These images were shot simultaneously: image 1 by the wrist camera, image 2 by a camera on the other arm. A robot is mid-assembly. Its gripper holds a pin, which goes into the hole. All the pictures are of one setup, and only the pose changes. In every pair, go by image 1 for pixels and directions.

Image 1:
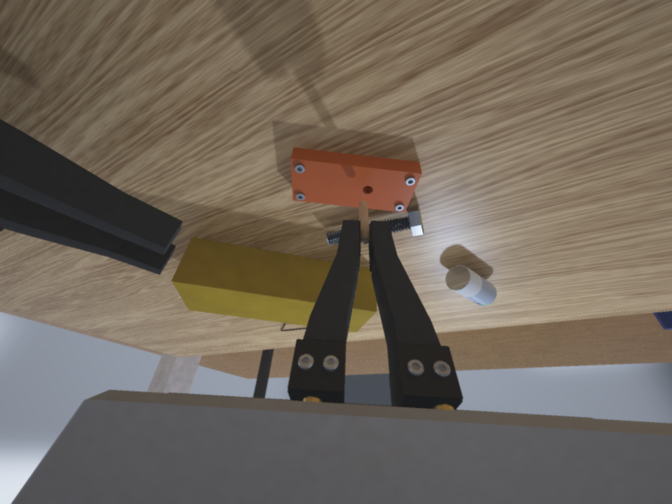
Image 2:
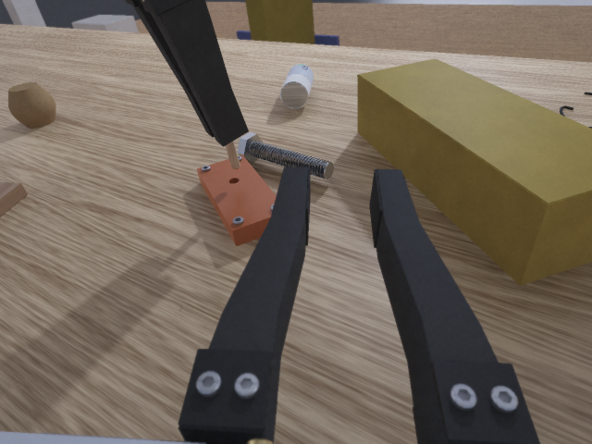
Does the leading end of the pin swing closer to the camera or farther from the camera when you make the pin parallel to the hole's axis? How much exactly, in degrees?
3.0 degrees closer
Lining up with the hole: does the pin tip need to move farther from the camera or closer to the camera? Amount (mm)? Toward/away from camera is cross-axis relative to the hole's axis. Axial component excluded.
2.3 mm closer
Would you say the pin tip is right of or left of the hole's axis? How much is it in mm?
3.1 mm left
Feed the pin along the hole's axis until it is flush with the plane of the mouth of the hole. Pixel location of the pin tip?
(362, 192)
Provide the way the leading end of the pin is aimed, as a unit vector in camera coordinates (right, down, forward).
[0.03, -0.79, 0.62]

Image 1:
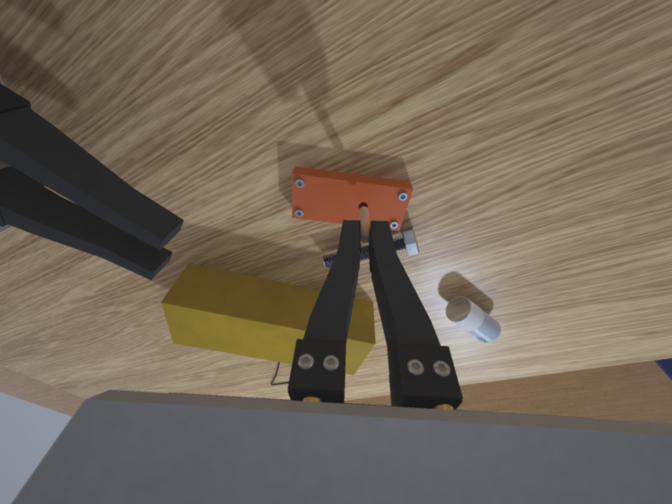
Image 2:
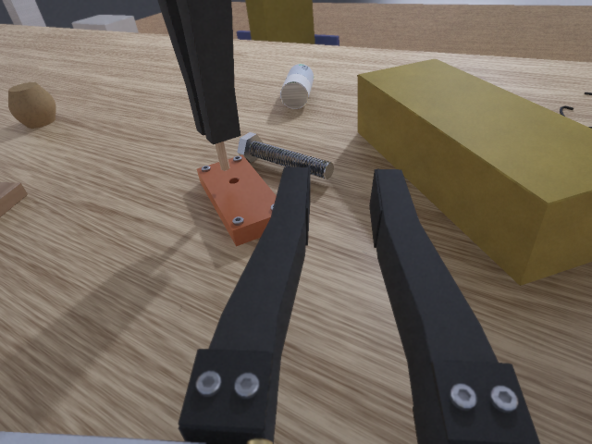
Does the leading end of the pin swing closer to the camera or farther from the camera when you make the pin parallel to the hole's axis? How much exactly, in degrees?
0.0 degrees
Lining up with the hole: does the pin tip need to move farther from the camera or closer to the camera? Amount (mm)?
3.6 mm farther
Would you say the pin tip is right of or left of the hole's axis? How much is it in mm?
0.4 mm right
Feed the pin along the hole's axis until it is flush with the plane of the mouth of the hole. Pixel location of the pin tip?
(363, 201)
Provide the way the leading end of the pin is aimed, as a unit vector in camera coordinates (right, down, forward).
[0.06, -0.65, 0.76]

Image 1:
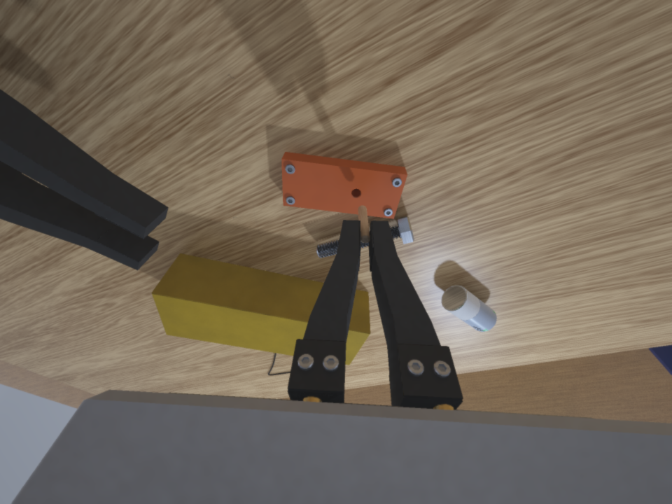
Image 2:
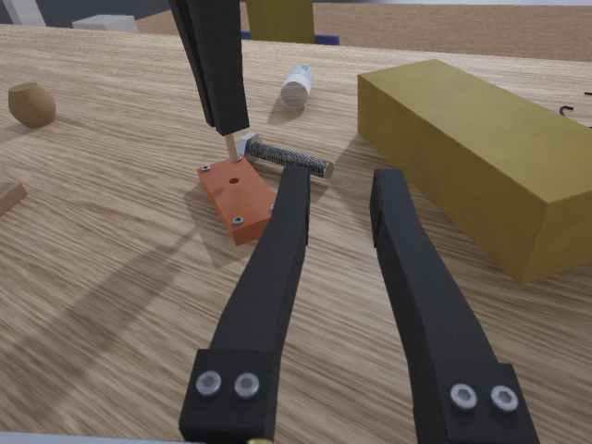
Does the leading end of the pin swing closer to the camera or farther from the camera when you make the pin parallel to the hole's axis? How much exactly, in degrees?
0.3 degrees farther
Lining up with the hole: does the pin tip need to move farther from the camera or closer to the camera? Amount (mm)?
5.1 mm closer
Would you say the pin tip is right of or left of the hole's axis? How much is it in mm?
3.7 mm right
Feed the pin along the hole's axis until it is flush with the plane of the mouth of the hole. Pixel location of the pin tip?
(361, 199)
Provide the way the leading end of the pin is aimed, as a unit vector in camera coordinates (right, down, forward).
[0.02, -0.68, 0.74]

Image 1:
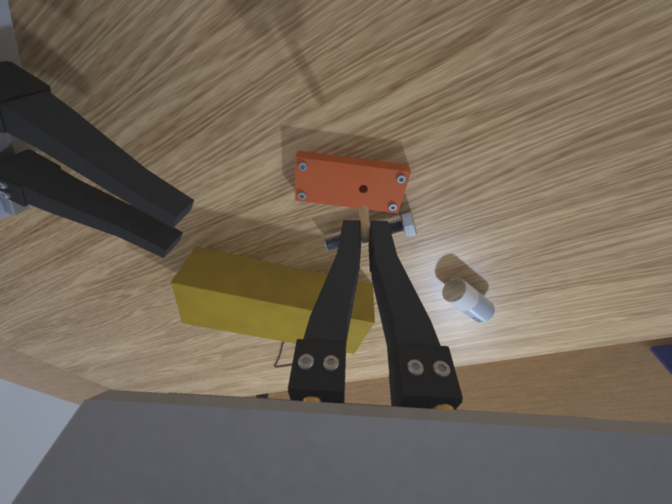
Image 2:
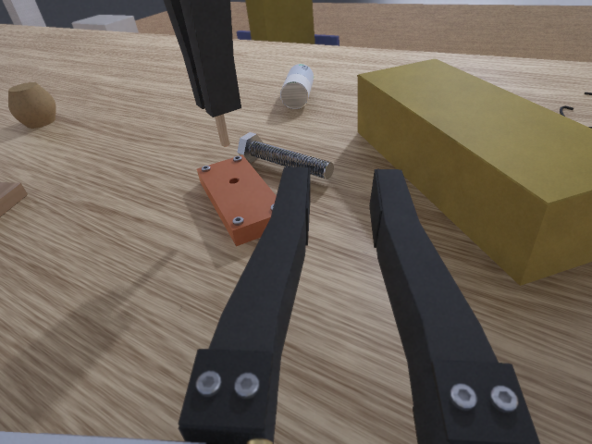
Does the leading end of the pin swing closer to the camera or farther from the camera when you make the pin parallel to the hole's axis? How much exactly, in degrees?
0.0 degrees
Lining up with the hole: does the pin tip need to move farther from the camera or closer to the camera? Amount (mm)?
0.0 mm
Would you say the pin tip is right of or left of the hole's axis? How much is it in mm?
0.0 mm
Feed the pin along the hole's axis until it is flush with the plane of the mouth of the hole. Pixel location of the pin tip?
(363, 189)
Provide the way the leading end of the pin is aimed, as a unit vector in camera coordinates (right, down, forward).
[0.06, -0.67, 0.74]
